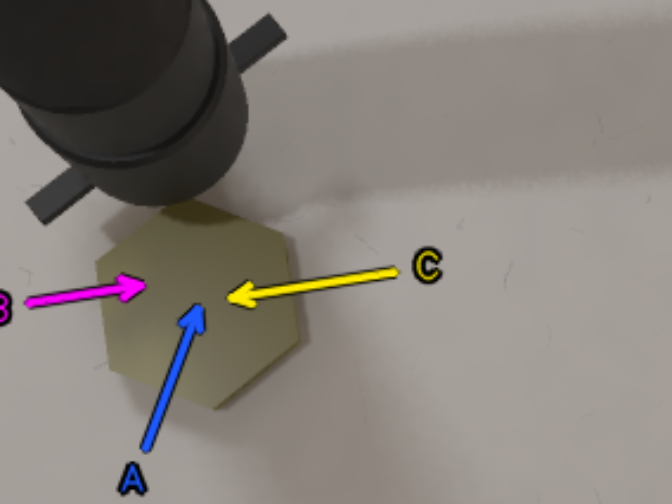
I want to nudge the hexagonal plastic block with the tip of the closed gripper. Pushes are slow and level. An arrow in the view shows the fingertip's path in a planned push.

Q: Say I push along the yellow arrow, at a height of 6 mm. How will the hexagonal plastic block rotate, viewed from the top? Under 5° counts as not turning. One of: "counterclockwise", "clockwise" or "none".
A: none
